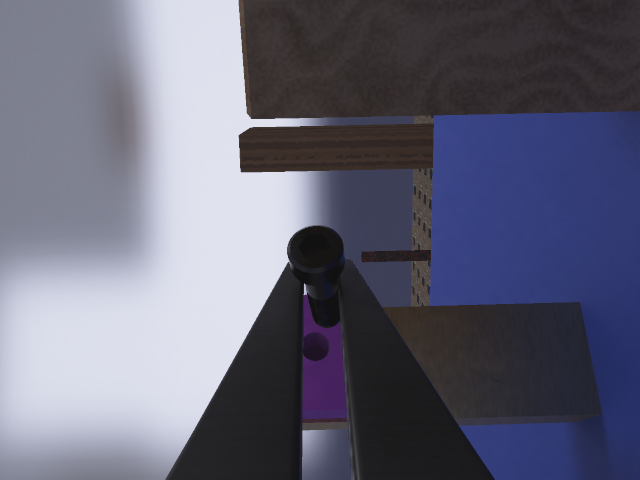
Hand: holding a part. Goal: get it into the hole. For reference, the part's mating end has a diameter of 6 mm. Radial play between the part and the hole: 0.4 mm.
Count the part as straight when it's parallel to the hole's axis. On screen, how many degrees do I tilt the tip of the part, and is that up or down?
10°, up

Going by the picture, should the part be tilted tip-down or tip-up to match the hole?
tip-up

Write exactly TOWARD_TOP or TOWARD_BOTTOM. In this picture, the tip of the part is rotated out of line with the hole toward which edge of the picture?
TOWARD_BOTTOM

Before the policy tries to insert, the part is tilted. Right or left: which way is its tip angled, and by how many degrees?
Right, 6 degrees

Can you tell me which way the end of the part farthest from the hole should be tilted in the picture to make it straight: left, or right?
Right

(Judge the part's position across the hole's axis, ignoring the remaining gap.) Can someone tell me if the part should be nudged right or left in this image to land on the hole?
It should be nudged left.

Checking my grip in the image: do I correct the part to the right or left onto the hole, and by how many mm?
Left, 2.3 mm

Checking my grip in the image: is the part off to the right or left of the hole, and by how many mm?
Right, 2.3 mm
